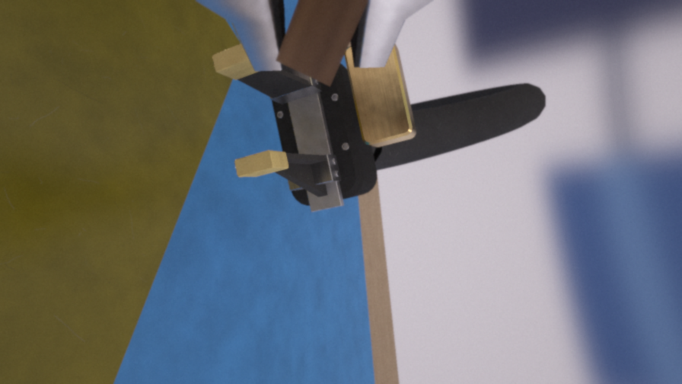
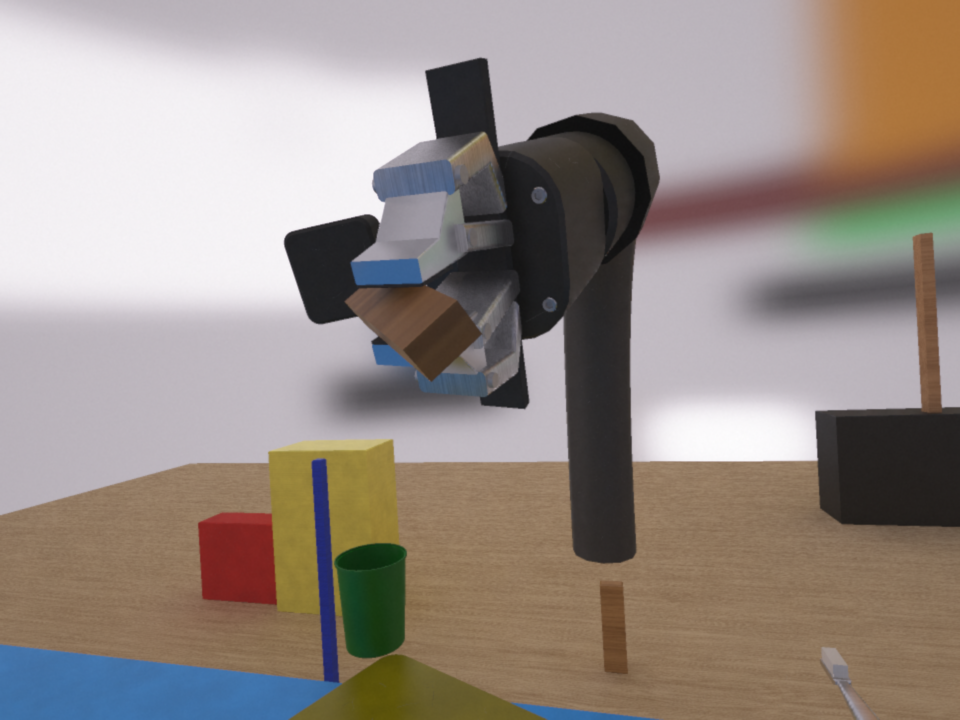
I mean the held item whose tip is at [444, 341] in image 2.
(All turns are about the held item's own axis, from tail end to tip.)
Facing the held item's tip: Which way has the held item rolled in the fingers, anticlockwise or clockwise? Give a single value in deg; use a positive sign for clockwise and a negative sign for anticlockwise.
-27

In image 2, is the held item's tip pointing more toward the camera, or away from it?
Toward

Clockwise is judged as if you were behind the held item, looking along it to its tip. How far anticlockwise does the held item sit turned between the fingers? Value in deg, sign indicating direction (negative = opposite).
-27
